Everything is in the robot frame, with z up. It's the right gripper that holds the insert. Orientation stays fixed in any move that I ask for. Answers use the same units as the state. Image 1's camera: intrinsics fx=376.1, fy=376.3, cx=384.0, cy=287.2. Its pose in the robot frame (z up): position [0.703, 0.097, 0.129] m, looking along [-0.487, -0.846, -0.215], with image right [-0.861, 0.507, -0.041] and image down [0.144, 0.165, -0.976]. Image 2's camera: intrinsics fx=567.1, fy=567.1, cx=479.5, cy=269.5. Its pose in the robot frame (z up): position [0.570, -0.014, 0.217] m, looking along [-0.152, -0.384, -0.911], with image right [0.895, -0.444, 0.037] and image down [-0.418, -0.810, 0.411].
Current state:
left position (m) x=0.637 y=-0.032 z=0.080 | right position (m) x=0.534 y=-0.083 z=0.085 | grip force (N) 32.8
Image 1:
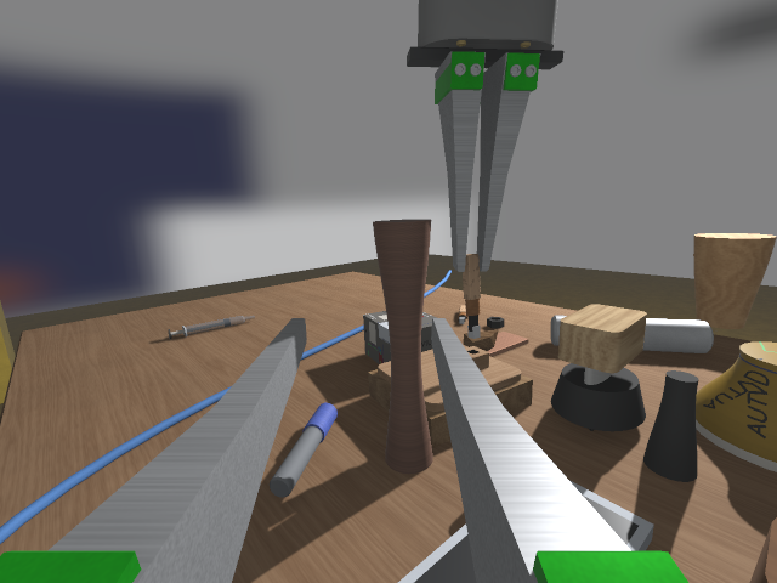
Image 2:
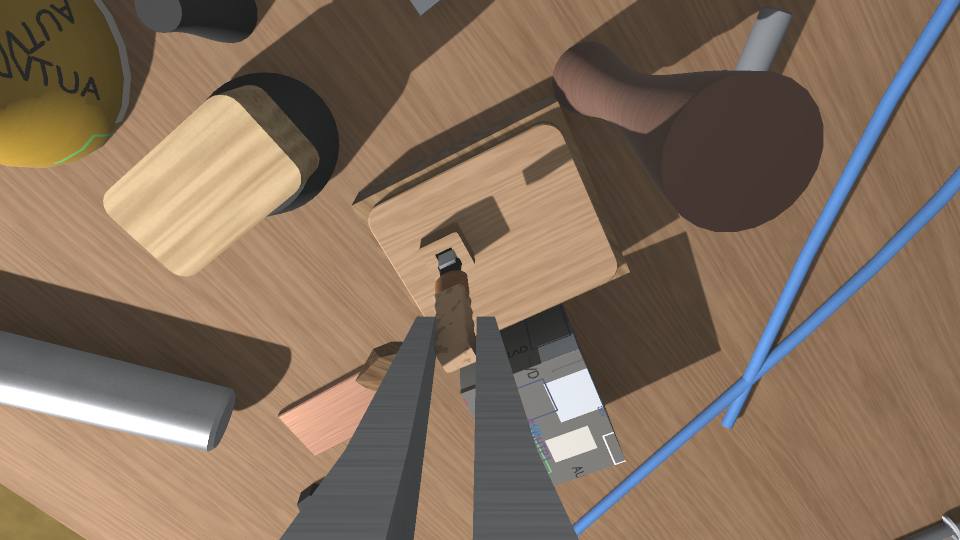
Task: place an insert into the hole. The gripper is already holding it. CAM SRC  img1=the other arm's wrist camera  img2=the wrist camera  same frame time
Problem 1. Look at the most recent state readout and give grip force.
32.8 N
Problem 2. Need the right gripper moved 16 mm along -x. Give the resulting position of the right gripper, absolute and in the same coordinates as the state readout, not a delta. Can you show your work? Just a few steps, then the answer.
Now at x=0.534 y=-0.083 z=0.085
Move by x=-0.016 y=0.000 z=0.000
x: 0.534 - 0.016 = 0.518
y: -0.083 + 0.000 = -0.083
z: 0.085 + 0.000 = 0.085
Final answer: x=0.518 y=-0.083 z=0.085
